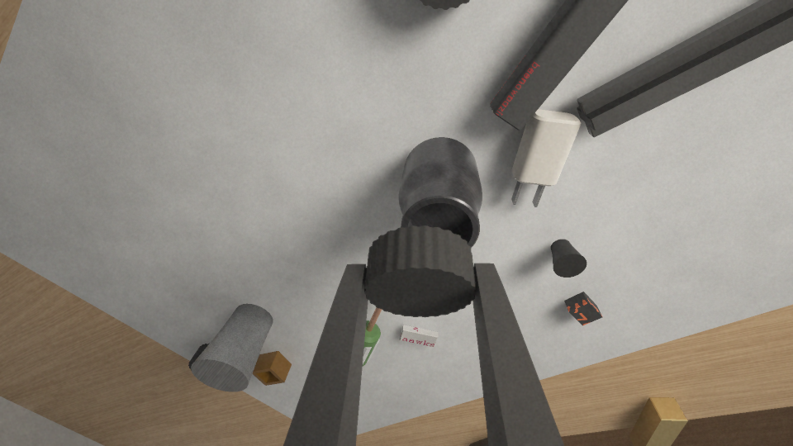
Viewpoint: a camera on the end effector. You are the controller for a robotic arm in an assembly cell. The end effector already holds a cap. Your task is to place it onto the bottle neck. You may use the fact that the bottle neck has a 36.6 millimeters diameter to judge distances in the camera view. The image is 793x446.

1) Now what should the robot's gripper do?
Swing the cap's rear end 3 deg to the left and 18 deg nearer to the camera, pivoting on its leading end. Shift the cap 8.2 mm to the right and 2.6 mm further from the camera. Then slide it straight on.
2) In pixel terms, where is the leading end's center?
[419, 256]
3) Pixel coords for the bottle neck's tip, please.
[439, 231]
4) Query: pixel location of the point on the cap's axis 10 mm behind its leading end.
[419, 278]
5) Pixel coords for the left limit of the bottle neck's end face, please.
[402, 229]
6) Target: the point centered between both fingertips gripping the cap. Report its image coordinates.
[419, 272]
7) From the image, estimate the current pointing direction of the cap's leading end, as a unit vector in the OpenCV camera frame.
[0.04, -0.81, 0.59]
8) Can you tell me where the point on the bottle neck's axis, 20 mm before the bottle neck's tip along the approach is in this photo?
[439, 258]
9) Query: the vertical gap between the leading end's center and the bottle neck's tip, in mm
22.6 mm
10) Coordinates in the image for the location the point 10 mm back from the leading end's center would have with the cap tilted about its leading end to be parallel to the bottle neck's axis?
[418, 273]
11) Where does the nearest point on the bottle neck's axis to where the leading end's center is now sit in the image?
[439, 262]
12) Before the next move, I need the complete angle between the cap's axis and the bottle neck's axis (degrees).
18 deg
